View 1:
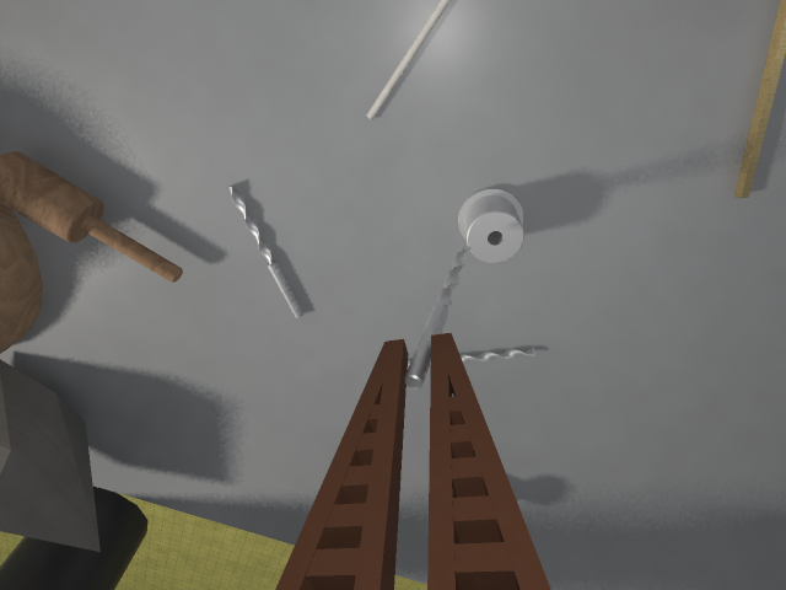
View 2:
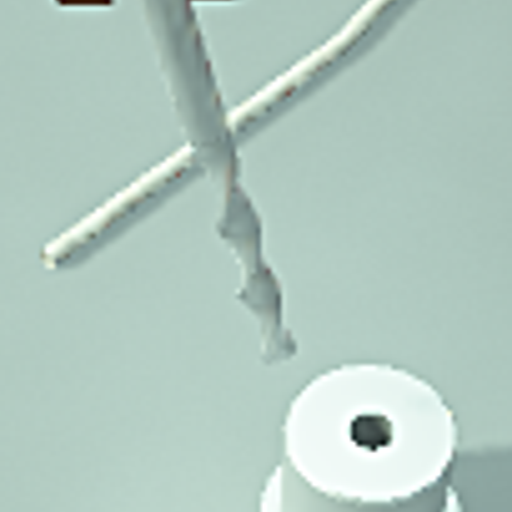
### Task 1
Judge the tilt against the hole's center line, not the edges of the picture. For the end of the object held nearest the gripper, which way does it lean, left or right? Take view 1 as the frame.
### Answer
left

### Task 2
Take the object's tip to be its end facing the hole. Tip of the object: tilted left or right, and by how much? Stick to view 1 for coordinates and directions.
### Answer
Right by 14°

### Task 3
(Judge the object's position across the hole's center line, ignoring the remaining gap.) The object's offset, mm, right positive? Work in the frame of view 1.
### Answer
-9 mm

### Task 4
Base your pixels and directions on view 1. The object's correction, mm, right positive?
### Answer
9 mm

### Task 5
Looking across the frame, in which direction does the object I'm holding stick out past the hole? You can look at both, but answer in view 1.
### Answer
To the left.

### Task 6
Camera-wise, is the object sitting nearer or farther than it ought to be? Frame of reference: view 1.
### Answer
nearer

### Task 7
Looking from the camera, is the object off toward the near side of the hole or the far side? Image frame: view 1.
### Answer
Near side

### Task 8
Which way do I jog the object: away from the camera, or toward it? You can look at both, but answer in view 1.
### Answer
away
